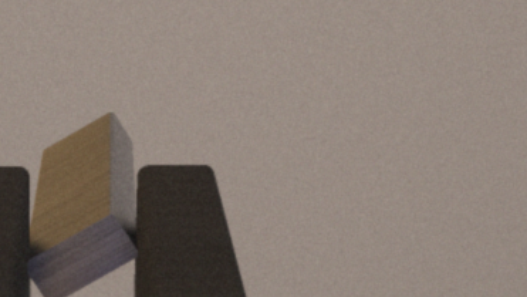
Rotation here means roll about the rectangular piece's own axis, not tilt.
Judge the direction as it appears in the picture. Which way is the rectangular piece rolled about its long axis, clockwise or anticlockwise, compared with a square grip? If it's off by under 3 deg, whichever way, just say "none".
Anticlockwise
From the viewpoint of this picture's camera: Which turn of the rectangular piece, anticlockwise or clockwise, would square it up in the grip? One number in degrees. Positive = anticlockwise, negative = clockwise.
-32
